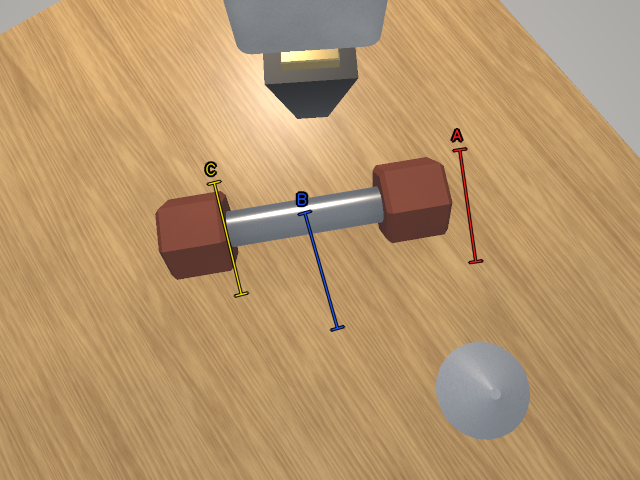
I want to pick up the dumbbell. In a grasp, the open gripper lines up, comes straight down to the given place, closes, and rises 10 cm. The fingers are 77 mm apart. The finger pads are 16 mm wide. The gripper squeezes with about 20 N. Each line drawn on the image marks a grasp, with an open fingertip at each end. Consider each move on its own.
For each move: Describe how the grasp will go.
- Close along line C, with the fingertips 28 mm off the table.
It slips out of the fingers as they lift.
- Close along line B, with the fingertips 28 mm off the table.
A finger hits the dumbbell on the way in.
